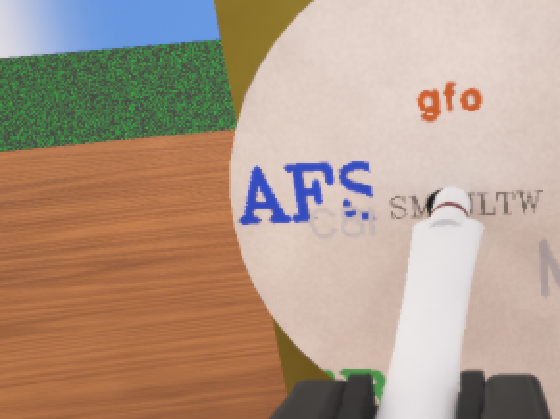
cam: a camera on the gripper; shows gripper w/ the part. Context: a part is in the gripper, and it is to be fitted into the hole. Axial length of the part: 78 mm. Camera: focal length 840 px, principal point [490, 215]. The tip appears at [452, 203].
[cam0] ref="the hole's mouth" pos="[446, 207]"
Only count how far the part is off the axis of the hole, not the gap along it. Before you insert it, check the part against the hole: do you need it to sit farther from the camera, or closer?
Farther

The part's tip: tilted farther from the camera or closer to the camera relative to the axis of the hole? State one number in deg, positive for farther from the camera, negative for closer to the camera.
0

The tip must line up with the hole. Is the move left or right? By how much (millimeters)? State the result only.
0.9 mm left
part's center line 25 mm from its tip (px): [439, 277]
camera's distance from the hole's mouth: 13.7 cm
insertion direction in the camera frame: [0.03, -0.41, 0.91]
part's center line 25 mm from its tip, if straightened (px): [439, 277]
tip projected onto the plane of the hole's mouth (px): [452, 201]
